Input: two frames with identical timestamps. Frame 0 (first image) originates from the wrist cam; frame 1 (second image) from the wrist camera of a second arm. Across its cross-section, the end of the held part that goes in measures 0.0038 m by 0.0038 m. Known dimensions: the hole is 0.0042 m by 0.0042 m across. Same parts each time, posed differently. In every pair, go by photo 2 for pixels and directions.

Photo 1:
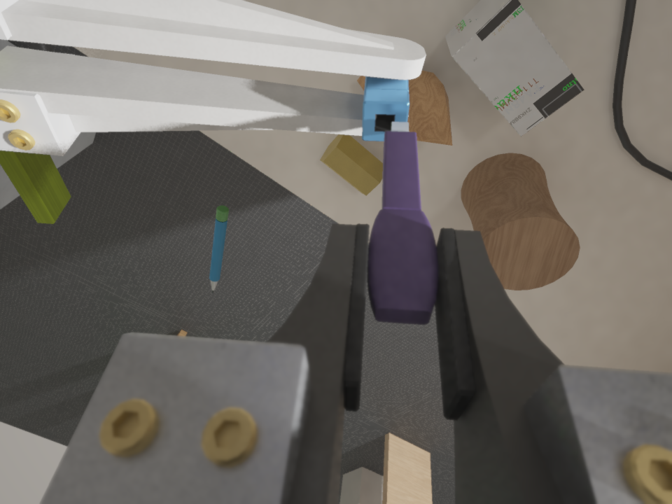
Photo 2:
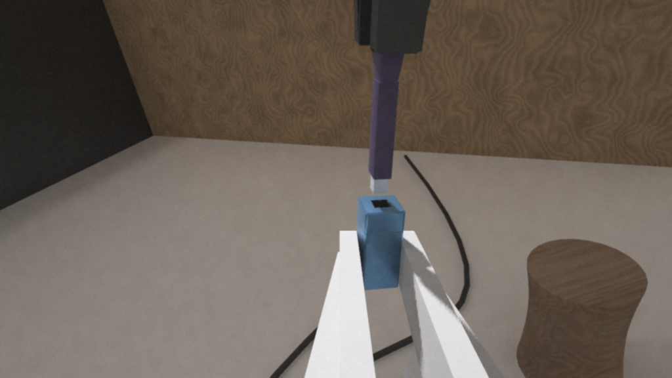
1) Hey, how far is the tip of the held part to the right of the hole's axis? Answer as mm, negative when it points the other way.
-1

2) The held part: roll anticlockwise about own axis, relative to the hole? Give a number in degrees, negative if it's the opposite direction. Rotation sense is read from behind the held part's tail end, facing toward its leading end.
0
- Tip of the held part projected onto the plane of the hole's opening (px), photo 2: (378, 198)
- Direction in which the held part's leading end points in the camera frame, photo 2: [-0.01, 0.91, 0.42]
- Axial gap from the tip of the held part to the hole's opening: 2 mm

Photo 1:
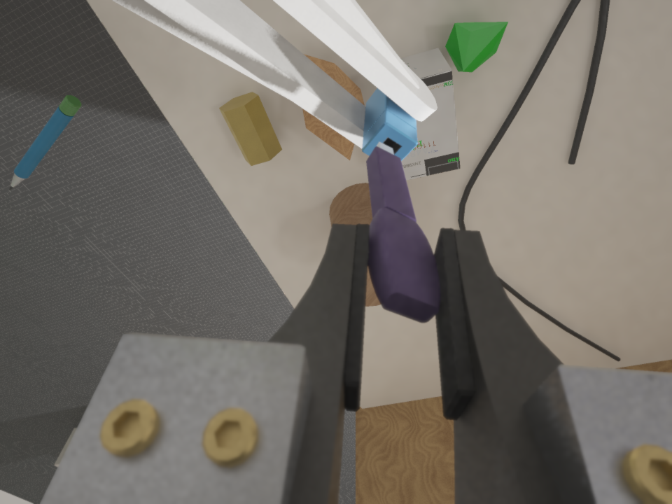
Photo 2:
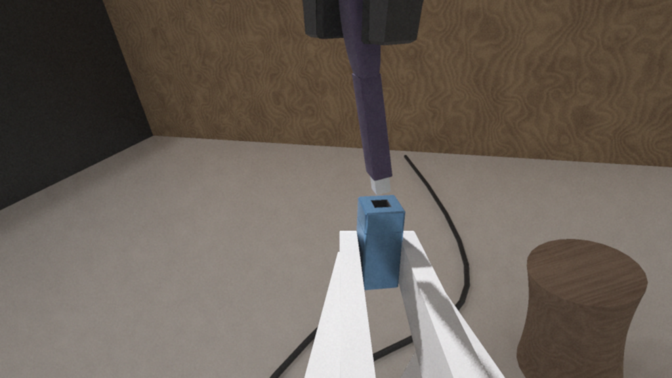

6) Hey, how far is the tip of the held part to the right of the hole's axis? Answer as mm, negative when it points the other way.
0

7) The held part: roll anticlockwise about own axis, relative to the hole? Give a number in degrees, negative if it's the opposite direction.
5
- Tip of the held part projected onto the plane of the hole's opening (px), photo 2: (380, 209)
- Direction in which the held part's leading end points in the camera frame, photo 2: [0.17, 0.88, 0.45]
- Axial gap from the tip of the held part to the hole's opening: 5 mm

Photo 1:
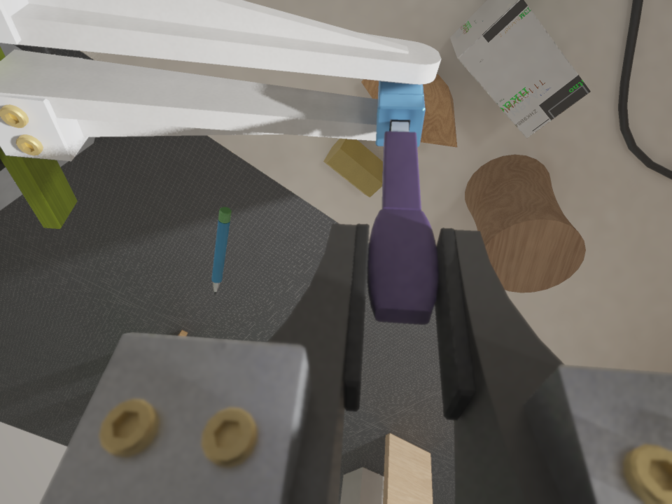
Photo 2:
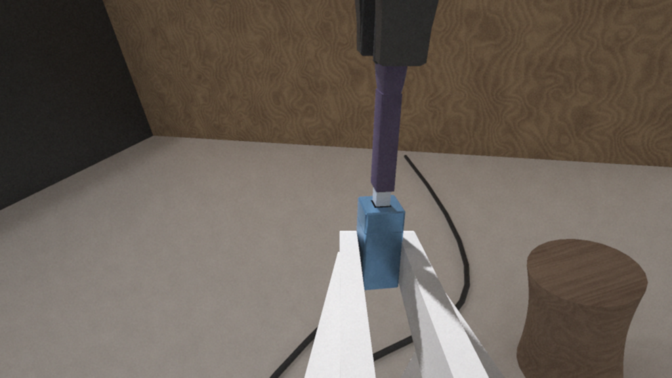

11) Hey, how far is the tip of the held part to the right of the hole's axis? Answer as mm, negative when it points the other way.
0

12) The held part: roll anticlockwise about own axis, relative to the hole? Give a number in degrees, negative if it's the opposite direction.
0
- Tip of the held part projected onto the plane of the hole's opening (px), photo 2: (381, 203)
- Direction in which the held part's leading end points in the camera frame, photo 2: [-0.01, 0.91, 0.42]
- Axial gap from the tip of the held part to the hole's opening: 0 mm

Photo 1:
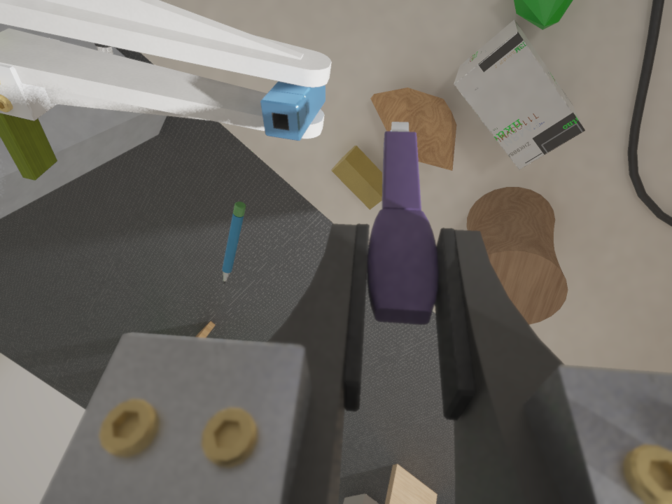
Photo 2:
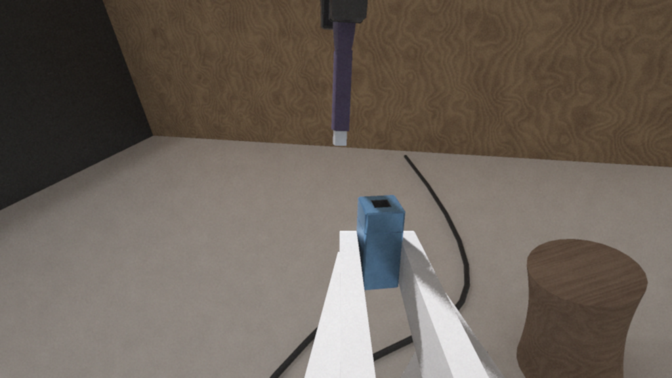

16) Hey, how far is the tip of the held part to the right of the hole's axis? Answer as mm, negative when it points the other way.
-13

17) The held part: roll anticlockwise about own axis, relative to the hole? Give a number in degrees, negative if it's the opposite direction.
1
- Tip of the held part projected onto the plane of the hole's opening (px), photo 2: (339, 161)
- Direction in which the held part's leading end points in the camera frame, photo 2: [-0.03, 0.97, 0.24]
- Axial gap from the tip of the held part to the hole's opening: 6 mm
